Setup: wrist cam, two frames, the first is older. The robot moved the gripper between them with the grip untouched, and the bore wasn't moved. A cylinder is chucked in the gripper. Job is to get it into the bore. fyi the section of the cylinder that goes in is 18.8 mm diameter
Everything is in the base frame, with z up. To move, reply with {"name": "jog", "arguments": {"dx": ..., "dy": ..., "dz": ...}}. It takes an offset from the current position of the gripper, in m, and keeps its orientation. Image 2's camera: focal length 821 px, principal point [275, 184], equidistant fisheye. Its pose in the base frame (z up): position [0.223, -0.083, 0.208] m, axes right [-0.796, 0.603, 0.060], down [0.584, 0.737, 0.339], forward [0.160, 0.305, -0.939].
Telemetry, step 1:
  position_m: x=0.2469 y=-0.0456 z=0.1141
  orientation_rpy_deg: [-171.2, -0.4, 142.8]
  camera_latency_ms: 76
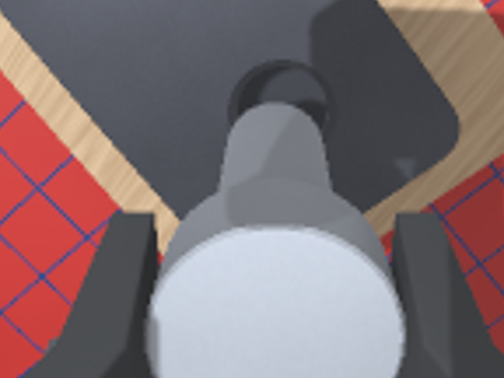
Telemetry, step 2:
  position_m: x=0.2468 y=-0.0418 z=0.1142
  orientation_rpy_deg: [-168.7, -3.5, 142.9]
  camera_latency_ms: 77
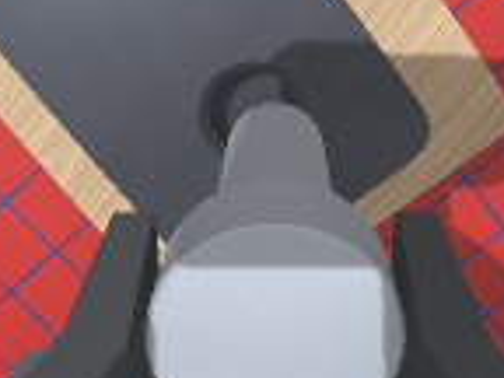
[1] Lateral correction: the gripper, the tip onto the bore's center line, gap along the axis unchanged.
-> {"name": "jog", "arguments": {"dx": 0.0019, "dy": -0.0035, "dz": 0.0000}}
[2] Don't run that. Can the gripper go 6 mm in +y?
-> {"name": "jog", "arguments": {"dx": 0.0000, "dy": 0.0060, "dz": 0.0000}}
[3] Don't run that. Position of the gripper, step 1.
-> x=0.2469 y=-0.0456 z=0.1141
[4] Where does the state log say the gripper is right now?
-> x=0.2468 y=-0.0418 z=0.1142
